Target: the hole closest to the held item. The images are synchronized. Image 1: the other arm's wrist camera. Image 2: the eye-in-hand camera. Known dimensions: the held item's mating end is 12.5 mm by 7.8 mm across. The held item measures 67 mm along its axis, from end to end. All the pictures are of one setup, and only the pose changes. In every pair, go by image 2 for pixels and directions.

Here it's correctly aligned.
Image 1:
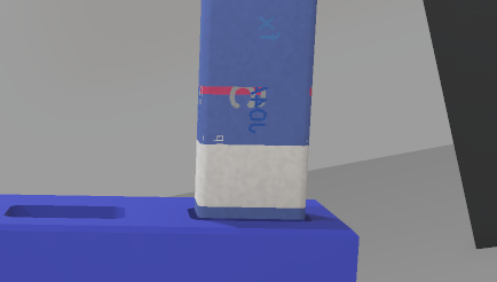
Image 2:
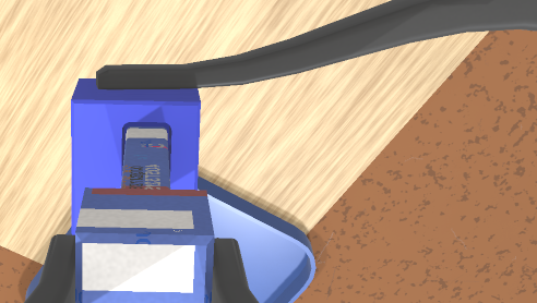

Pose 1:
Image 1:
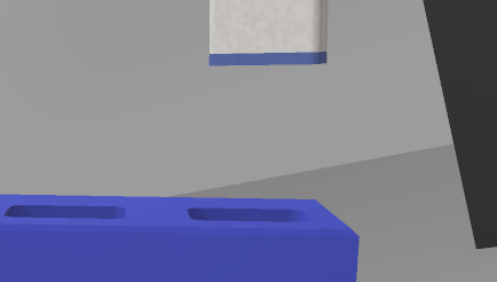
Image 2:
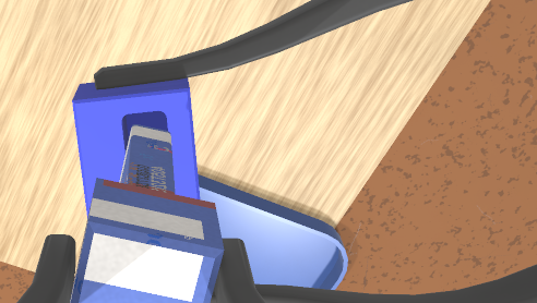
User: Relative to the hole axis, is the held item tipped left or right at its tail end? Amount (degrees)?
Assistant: 0°
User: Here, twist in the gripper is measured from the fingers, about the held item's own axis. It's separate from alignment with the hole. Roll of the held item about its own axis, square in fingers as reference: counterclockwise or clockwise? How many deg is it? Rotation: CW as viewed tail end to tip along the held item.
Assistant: Clockwise, 11°
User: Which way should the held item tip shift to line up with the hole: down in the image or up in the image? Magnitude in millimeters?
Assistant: Down, 2 mm
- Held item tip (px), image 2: (144, 158)
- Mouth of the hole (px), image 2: (146, 145)
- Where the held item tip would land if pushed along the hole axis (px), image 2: (145, 138)
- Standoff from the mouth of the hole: 18 mm

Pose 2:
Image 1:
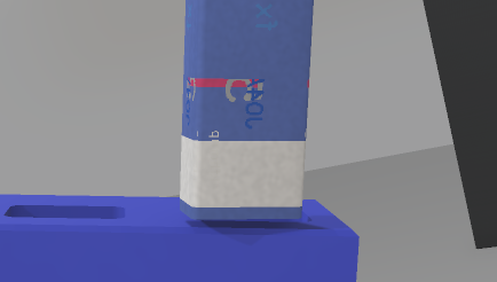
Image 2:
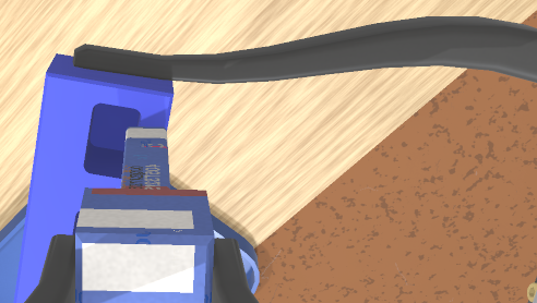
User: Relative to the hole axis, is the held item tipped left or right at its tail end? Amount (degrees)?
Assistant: 0°
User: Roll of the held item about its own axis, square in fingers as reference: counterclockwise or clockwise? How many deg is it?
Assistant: 0°
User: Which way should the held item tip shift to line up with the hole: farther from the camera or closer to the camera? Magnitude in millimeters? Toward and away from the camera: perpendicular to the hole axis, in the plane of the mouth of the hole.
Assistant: Closer, 2 mm
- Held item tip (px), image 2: (146, 158)
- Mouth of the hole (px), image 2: (112, 141)
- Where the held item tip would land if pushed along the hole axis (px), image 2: (146, 156)
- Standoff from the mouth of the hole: 1 mm

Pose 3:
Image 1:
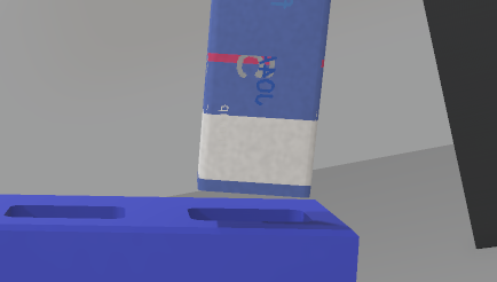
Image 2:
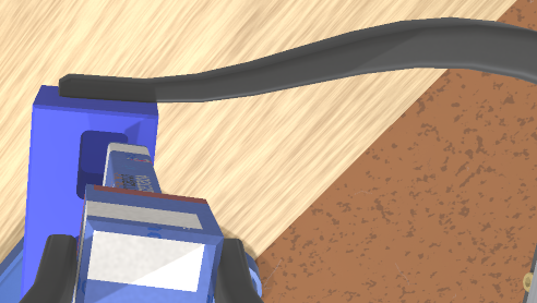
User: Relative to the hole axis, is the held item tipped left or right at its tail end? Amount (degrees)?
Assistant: Right, 2°
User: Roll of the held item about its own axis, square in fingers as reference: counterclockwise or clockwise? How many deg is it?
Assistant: Clockwise, 7°
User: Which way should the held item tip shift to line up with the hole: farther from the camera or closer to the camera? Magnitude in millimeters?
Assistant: 0 mm
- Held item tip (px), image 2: (123, 174)
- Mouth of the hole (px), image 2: (102, 166)
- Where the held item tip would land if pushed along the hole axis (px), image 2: (123, 169)
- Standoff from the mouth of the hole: 4 mm
